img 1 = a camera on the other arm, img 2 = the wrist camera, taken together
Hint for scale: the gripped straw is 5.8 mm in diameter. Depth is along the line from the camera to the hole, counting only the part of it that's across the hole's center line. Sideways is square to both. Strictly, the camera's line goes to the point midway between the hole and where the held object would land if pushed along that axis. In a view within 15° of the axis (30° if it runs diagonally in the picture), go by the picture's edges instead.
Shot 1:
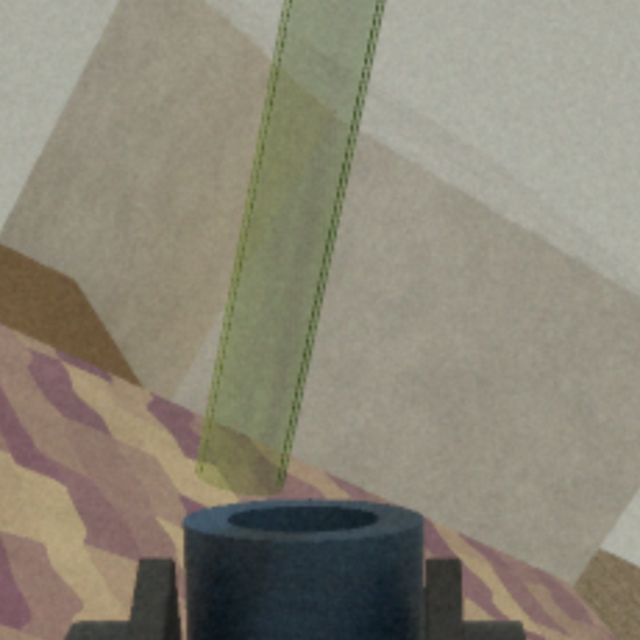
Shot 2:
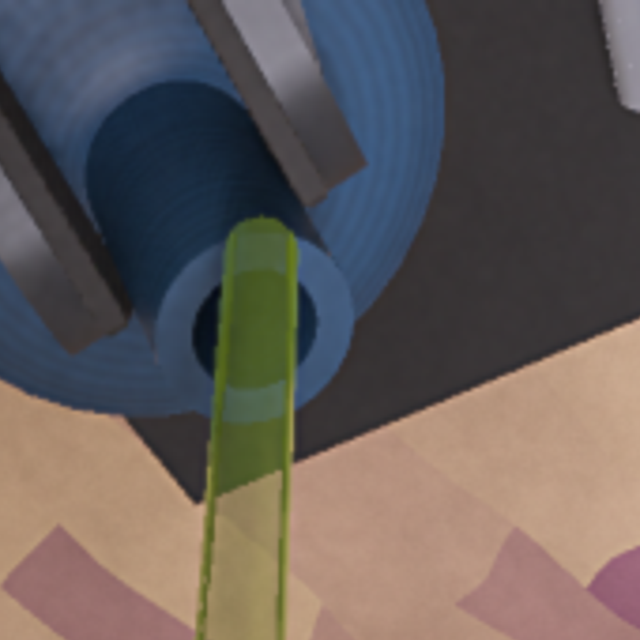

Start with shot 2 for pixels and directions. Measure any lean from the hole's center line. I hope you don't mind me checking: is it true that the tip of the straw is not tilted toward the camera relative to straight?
Yes

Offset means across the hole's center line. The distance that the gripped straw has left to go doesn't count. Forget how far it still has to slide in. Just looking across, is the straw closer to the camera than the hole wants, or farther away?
closer

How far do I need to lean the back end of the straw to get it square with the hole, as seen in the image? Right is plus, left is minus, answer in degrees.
13°

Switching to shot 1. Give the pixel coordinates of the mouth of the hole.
(303,518)

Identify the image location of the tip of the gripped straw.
(239,479)

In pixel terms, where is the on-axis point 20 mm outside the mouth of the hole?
(299,217)

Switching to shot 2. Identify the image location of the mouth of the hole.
(254,330)

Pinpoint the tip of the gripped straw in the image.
(261,252)

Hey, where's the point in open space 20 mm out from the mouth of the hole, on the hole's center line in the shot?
(315,451)

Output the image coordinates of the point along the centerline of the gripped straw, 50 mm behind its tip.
(242,602)

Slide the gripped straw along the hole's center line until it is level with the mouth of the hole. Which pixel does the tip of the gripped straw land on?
(250,231)

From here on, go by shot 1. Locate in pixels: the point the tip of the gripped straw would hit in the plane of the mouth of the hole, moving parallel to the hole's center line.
(240,539)

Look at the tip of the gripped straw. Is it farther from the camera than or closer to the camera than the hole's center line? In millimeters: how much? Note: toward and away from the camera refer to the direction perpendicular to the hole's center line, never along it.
closer, 7.4 mm

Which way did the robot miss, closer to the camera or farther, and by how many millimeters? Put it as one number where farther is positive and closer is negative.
-7.4 mm
